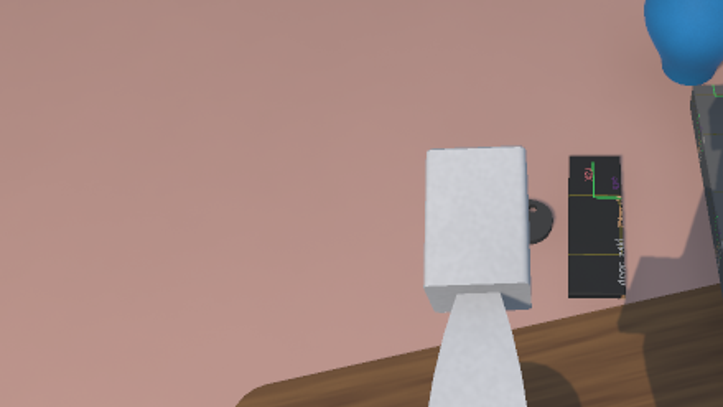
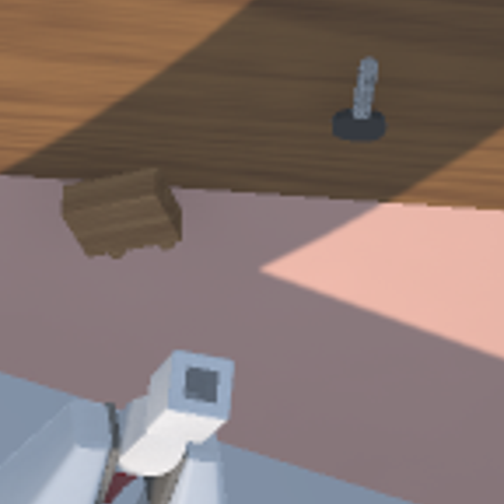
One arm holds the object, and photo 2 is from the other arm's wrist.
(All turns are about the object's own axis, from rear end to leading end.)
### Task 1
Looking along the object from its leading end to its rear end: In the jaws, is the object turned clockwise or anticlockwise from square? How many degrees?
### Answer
4.2 degrees clockwise
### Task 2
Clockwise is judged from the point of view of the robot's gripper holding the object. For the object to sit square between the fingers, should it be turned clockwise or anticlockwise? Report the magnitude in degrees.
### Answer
4.2 degrees clockwise
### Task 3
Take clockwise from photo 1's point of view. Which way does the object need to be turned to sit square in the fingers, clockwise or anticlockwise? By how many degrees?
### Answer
4.2 degrees clockwise
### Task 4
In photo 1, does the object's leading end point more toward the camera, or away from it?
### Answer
away
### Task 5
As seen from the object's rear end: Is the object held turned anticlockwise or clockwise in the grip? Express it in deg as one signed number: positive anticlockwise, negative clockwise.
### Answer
4.2
